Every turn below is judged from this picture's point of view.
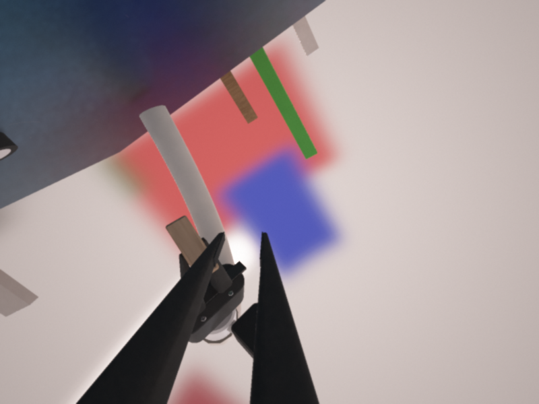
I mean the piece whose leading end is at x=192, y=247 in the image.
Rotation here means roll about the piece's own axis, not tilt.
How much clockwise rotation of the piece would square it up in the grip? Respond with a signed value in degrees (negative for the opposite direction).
-4
